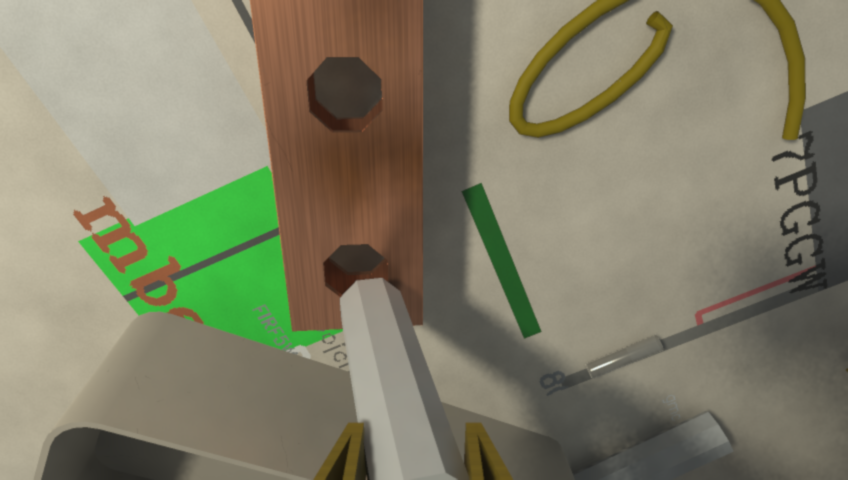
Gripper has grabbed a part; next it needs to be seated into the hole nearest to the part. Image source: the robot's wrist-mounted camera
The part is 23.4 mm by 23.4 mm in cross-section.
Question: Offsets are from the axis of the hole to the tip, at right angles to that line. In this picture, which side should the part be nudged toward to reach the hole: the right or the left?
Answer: It should be nudged toward the left.
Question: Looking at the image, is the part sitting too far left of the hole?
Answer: No
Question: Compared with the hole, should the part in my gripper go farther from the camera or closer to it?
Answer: It should go closer to the camera.
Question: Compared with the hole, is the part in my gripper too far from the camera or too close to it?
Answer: It's too far from the camera.
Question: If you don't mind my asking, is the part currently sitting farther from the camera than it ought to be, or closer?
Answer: farther
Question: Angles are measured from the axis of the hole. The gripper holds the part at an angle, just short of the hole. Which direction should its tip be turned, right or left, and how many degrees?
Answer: Right, 8 degrees
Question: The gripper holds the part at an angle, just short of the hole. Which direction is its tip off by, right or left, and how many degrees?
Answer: Left, 8 degrees
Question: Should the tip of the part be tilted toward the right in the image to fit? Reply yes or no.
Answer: yes
